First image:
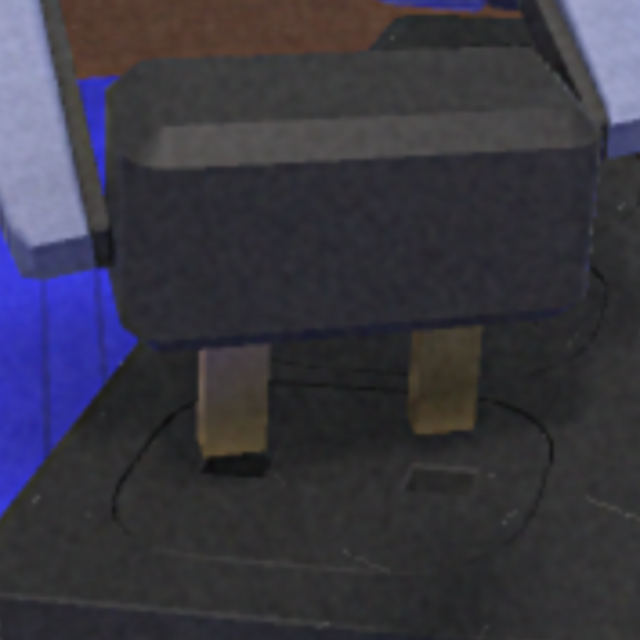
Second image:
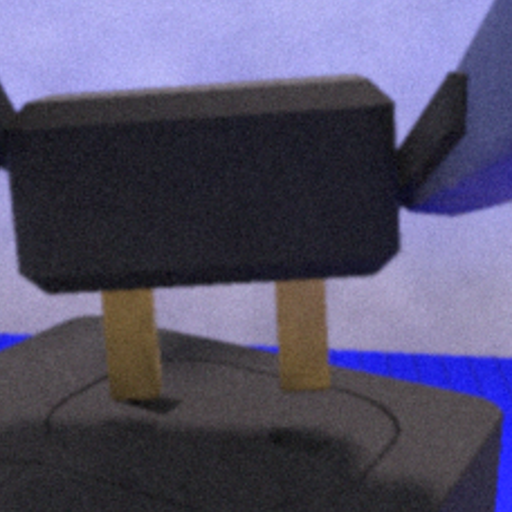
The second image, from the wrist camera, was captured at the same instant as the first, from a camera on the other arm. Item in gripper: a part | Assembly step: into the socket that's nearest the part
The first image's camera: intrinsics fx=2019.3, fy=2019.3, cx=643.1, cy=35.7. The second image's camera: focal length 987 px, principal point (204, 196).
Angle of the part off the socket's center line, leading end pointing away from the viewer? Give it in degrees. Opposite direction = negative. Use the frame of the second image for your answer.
-3
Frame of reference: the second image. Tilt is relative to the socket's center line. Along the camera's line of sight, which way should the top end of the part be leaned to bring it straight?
Toward the camera
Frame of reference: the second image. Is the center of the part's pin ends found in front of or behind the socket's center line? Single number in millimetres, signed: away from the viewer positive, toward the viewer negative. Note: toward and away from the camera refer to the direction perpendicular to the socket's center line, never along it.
-0.1
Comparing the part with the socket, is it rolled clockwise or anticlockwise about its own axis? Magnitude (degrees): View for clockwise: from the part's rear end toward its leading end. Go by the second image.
28° anticlockwise
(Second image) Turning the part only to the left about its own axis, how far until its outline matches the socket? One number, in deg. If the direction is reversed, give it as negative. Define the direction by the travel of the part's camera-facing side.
28
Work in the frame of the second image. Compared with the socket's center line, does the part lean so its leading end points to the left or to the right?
Right
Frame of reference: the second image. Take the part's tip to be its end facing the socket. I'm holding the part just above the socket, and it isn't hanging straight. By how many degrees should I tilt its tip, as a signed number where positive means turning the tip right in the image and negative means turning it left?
-5°
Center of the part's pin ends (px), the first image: (337, 436)
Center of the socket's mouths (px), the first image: (337, 470)
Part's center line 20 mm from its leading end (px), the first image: (346, 264)
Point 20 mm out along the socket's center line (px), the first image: (329, 298)
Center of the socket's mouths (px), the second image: (221, 419)
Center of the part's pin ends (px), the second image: (220, 391)
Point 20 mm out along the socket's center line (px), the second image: (223, 274)
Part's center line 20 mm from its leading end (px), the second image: (209, 242)
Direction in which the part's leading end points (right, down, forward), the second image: [0.07, 0.98, 0.16]
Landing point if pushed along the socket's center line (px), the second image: (220, 420)
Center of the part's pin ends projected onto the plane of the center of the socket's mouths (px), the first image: (339, 469)
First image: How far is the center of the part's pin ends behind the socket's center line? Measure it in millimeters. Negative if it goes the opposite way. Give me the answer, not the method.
0.1
